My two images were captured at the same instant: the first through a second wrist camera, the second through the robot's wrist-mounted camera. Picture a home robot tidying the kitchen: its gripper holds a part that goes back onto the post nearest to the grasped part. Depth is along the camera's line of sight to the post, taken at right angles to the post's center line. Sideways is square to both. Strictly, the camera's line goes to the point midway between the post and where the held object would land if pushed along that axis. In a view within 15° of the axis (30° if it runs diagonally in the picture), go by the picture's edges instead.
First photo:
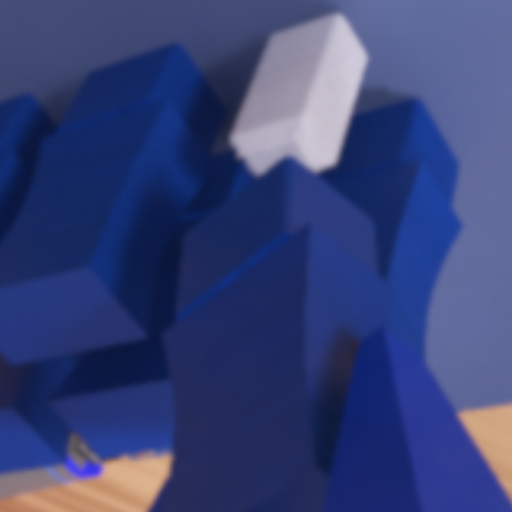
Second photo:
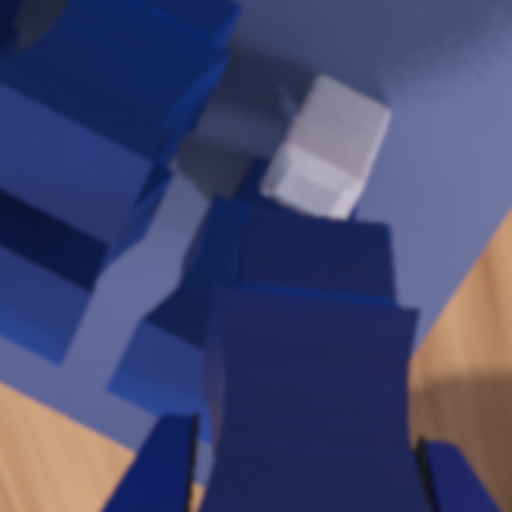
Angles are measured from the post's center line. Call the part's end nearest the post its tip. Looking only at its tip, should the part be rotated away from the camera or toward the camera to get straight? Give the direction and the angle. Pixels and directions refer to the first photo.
Toward the camera, 9.4°
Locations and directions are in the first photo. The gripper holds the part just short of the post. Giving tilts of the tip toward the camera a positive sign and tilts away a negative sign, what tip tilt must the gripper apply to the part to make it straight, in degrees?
+9.4°
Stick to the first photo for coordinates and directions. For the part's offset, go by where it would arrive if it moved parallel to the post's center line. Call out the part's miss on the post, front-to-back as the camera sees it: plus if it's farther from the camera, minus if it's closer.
-1.9 mm
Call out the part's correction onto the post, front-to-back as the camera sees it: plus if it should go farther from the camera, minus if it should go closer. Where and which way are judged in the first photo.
+1.9 mm
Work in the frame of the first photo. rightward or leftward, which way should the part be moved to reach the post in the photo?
leftward
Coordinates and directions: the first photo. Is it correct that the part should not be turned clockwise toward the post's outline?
No
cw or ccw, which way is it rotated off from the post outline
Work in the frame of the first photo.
ccw
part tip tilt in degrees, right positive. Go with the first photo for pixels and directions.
-11.1
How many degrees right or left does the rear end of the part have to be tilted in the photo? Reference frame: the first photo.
11.1° left.
